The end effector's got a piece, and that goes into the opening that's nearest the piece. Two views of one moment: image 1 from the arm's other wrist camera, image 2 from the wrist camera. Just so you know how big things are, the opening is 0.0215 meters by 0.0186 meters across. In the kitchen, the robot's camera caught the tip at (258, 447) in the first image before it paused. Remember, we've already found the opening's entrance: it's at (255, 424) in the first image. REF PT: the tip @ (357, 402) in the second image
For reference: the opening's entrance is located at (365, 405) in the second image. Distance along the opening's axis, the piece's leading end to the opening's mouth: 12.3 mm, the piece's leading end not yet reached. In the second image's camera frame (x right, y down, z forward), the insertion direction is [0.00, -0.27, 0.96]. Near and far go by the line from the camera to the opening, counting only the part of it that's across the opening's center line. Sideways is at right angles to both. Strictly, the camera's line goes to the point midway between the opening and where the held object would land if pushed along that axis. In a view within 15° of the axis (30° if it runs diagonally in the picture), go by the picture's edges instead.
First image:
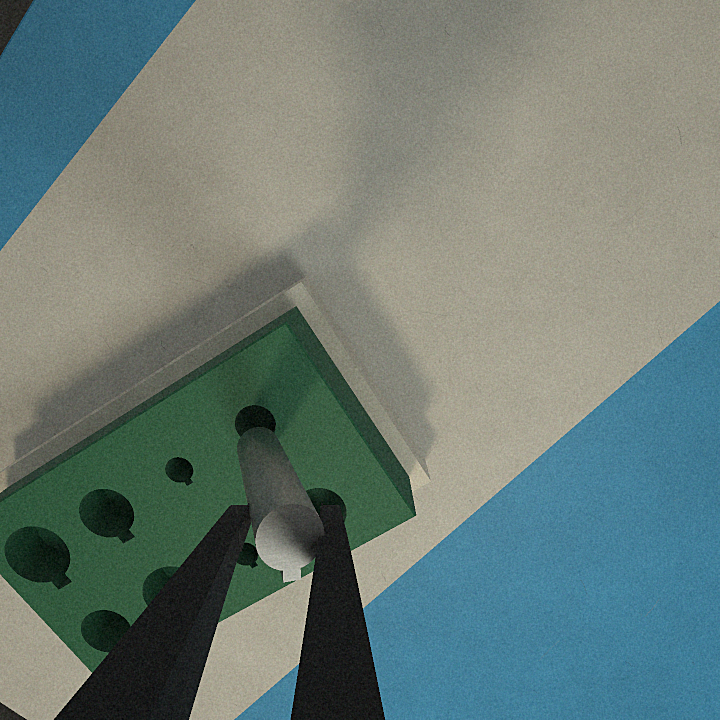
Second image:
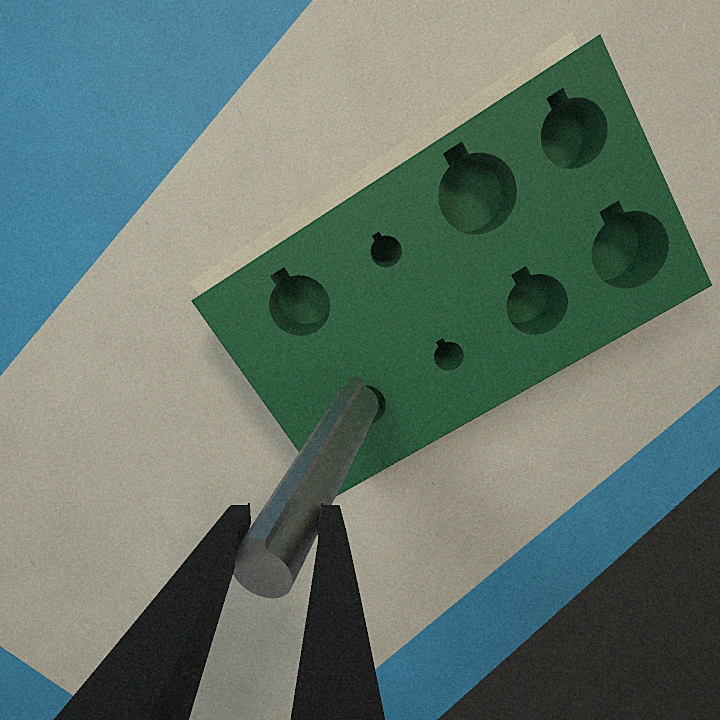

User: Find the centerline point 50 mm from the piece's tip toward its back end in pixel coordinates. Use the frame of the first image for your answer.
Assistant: (271, 484)
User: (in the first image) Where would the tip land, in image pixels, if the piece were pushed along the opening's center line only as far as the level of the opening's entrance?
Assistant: (263, 436)
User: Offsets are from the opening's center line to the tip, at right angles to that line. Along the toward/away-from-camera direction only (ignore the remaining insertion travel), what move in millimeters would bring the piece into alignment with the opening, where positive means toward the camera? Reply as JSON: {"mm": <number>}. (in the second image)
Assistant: {"mm": -5.8}
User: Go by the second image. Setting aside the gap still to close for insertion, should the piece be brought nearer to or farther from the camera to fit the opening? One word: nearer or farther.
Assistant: farther
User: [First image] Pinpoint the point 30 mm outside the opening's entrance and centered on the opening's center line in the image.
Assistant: (241, 453)
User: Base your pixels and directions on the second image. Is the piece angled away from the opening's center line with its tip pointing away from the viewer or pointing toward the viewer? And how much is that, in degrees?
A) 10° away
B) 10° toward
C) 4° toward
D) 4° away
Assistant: B
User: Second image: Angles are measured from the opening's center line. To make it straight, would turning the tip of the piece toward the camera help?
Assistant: No
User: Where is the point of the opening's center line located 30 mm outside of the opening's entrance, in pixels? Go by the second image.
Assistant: (365, 431)
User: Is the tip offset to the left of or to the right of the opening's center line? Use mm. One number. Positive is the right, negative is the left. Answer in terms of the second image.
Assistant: -3.3
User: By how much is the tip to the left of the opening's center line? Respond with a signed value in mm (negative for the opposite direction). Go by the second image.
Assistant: 3.3
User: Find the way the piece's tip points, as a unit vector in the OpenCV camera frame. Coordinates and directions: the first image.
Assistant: [-0.27, -0.09, 0.96]
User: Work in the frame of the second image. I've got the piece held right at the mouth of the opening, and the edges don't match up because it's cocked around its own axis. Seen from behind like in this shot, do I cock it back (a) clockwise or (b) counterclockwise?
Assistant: b
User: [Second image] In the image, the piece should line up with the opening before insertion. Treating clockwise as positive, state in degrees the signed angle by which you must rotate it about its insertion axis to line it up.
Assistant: -32°
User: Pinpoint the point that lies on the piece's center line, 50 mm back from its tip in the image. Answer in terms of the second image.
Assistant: (317, 473)
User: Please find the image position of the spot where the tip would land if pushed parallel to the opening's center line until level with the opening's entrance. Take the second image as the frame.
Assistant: (357, 393)
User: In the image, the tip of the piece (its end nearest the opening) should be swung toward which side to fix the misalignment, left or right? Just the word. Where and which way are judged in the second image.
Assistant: left
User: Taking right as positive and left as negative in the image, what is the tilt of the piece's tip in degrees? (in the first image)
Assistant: -10°
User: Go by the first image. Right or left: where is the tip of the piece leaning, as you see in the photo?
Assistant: left
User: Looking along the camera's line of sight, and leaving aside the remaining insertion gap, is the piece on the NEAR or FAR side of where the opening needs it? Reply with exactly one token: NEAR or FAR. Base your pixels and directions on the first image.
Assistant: FAR
